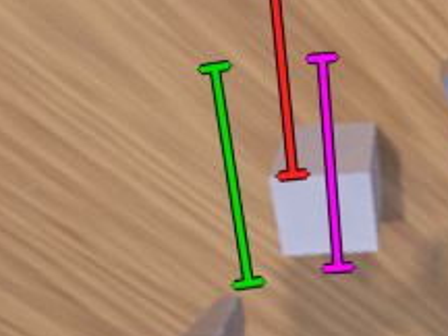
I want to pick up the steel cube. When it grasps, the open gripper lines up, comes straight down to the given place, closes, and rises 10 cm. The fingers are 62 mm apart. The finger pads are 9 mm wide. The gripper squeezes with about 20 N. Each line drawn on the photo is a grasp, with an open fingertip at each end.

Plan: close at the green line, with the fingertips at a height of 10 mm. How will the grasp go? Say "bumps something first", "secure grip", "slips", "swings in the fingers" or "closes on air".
closes on air
